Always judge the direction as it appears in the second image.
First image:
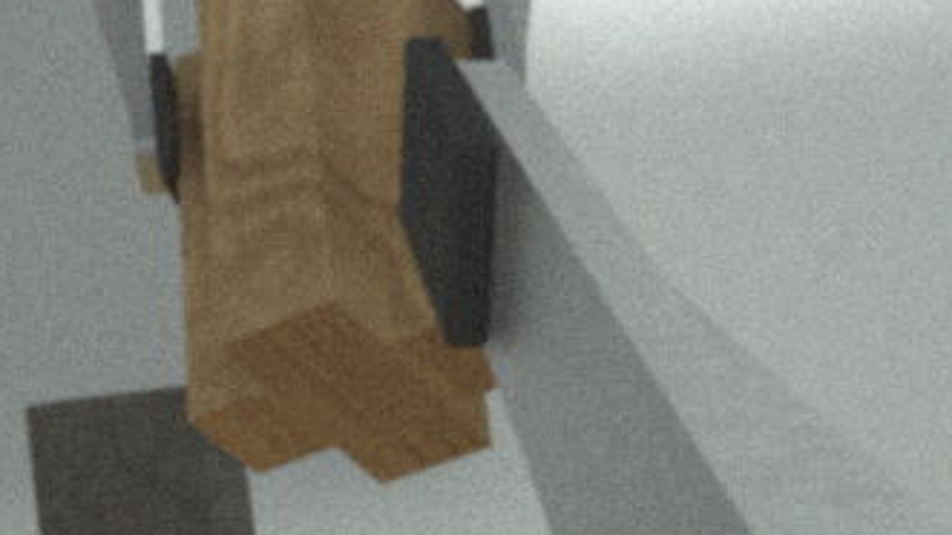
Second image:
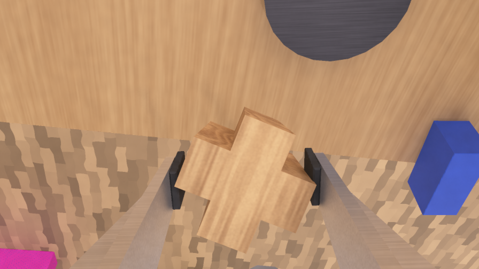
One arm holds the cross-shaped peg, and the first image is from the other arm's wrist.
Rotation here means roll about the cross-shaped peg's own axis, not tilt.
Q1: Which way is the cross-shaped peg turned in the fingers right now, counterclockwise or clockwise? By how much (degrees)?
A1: 23 degrees clockwise

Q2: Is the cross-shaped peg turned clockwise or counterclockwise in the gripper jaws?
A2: clockwise
